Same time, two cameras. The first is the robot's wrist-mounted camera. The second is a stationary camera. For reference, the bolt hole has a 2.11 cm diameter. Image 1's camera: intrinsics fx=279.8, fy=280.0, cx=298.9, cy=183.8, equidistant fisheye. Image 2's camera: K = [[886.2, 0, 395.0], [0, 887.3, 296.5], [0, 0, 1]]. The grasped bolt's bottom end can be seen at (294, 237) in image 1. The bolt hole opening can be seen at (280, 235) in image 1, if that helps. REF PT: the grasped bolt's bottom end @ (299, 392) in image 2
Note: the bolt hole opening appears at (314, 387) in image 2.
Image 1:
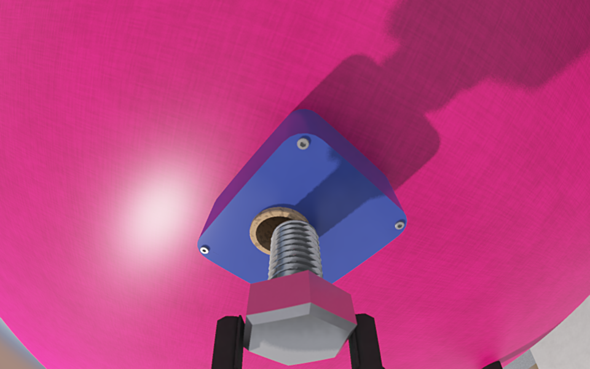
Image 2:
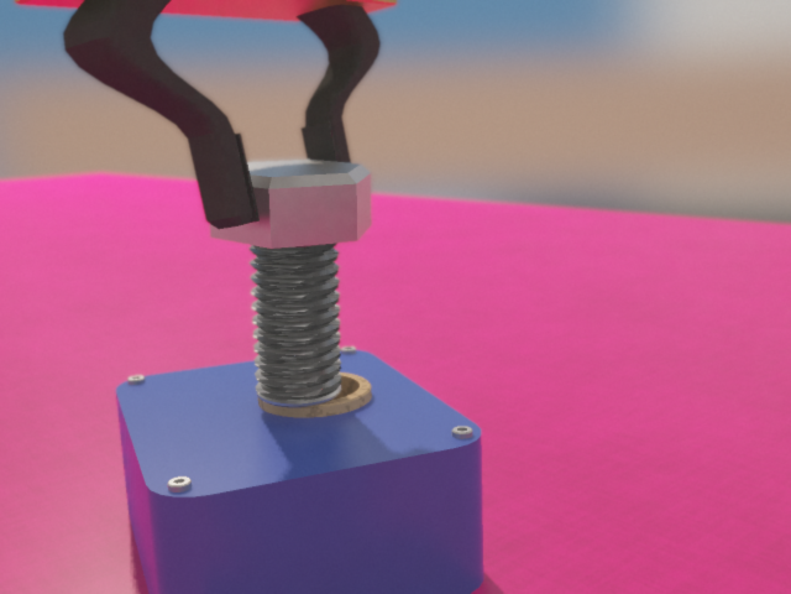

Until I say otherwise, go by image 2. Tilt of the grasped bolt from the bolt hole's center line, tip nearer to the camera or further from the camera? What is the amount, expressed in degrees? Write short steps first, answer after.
If it were straight, the grasped bolt would be seen about 72° from end-on
It's seen about 69° from end-on
Its back end leans 72 - 69 = 3° nearer to the camera, so its tip points further from the camera
Answer: further, 3°

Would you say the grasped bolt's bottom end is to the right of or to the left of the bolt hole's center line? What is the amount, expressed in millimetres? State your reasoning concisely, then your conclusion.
Tip at (299, 392), bolt hole at (314, 387)
Gap along the axis ≈ 0.7 mm
Pushed straight in, it lands at (299, 395)
Its miss has a component of 15.8 px to the left
Scale that way ≈ 4.37 px/mm
Offset = 15.8 / 4.37 = 3.6 mm
Answer: left, 3.6 mm

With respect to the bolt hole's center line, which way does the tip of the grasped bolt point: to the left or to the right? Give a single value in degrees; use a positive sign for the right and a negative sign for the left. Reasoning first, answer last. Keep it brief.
Tip at (299, 392)
50 mm back along its center line: (291, 171)
If it were straight, that would be at (285, 170)
The difference has a component of 6.1 px to the right
At about 4.71 px/mm, that's 6.1 / 4.71 = 1.3 mm
Its back end leans asin(1.3 / 50) = 1° that way, so its tip points to the left
Answer: -1

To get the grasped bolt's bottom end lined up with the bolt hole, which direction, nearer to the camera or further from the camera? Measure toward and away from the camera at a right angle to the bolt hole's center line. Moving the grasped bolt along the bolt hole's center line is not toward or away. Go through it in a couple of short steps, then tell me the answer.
Image 2: tip at (299, 392), bolt hole at (314, 387)
Image 1: tip at (294, 237), bolt hole at (280, 235)
Let g be the gap along the axis, d the offset away from image 2's camera, and s the offset to the right in image 2
s ≈ -3.6 mm
In image 2 it looks -0.9 mm out along the axis: 0.95 g + 0.3 d = -0.9
In image 1 it looks 6.2 mm across the axis (right is positive): -0.77 d - 0.64 s = 6.2
Solving: g = 0.7 mm, d = -5.1 mm
Answer: further
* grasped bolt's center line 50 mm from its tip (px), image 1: (297, 341)
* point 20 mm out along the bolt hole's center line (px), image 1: (276, 270)
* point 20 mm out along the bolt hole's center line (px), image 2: (309, 303)
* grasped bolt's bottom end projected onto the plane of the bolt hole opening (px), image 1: (294, 236)
